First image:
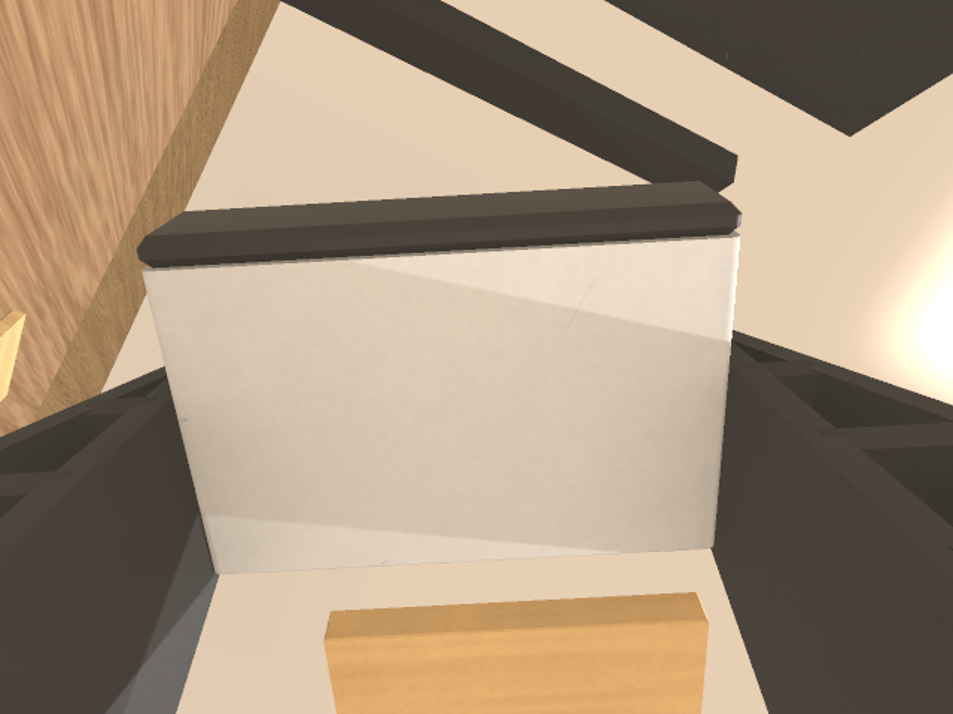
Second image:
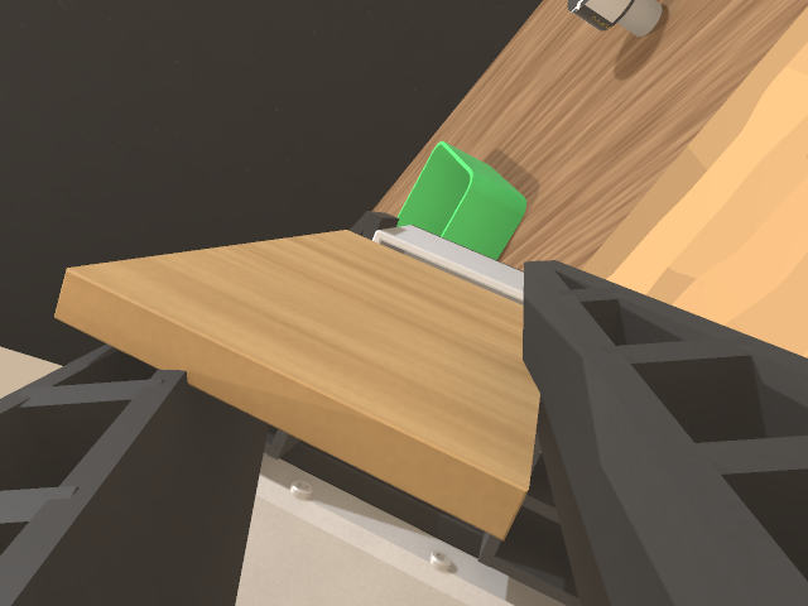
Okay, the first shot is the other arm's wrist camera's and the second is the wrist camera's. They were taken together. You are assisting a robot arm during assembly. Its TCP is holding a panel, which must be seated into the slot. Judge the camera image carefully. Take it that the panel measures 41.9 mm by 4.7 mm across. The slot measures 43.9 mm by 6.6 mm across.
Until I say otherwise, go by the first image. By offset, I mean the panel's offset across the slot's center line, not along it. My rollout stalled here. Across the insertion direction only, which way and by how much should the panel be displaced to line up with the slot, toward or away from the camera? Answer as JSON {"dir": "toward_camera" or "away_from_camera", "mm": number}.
{"dir": "toward_camera", "mm": 2.5}
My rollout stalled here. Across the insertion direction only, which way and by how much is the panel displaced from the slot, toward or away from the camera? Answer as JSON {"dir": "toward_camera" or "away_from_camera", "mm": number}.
{"dir": "away_from_camera", "mm": 2.5}
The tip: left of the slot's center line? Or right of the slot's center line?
right
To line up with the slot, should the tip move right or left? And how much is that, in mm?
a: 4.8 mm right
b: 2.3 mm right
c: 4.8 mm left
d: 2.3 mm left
c
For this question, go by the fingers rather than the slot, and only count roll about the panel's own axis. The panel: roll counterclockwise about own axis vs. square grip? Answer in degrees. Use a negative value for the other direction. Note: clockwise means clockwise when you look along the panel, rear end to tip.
-26.2
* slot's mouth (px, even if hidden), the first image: [463, 531]
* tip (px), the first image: [514, 614]
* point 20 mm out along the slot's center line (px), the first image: [475, 678]
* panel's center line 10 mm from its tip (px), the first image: [517, 681]
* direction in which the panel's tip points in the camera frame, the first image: [-0.06, -0.91, -0.40]
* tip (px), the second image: [440, 283]
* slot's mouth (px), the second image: [468, 295]
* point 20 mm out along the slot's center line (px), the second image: [453, 311]
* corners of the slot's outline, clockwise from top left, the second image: [380, 240], [574, 323], [560, 352], [369, 269]
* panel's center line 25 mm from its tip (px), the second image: [410, 303]
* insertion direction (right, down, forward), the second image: [0.24, -0.15, 0.96]
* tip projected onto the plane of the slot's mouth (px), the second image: [452, 275]
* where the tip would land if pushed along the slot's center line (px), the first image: [509, 513]
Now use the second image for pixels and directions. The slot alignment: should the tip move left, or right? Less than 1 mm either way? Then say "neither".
right
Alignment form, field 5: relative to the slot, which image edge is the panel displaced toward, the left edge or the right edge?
Left edge
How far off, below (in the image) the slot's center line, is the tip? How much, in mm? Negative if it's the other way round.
-4.2
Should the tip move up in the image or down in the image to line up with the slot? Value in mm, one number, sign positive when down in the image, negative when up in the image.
4.2
